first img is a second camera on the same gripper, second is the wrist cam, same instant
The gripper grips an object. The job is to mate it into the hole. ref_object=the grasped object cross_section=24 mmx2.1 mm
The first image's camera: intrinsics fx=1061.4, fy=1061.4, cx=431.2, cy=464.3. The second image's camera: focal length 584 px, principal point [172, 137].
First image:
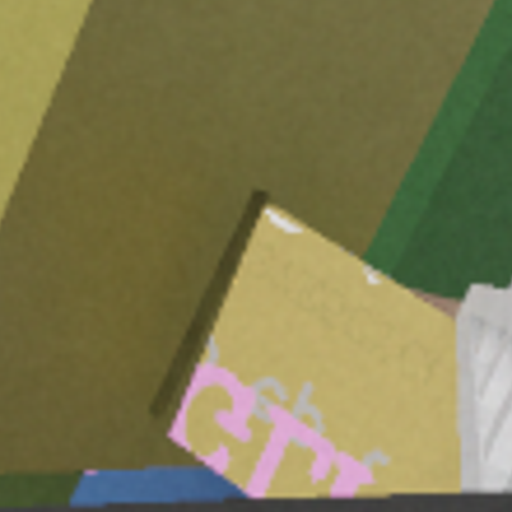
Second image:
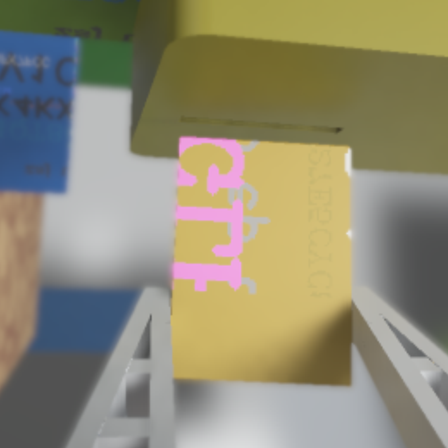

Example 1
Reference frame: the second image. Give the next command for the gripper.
Swing the object's tail end 3.0° right and 5.2° towards the camera, pivoting on its leading end. Turn it 8.1° clockwise, as seen from its tail end. Shift the object 1.1 mm away from the camera. Then guide it straight in.
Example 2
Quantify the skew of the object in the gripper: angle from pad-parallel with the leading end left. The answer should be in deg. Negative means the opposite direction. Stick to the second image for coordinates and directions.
-3.0
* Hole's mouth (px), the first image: [206, 309]
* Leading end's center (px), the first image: [220, 325]
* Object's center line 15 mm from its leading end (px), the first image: [347, 412]
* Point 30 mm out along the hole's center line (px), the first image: [454, 481]
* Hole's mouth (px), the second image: [262, 125]
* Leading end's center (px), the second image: [263, 142]
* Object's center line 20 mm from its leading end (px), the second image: [261, 287]
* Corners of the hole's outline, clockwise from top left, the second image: [181, 116], [344, 128], [337, 133], [178, 122]
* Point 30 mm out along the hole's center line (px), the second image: [269, 343]
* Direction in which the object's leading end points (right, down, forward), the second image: [0.05, -0.98, 0.20]
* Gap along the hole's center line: 3.0 mm
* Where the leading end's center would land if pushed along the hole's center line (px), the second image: [263, 122]
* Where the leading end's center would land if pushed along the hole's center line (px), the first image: [197, 309]
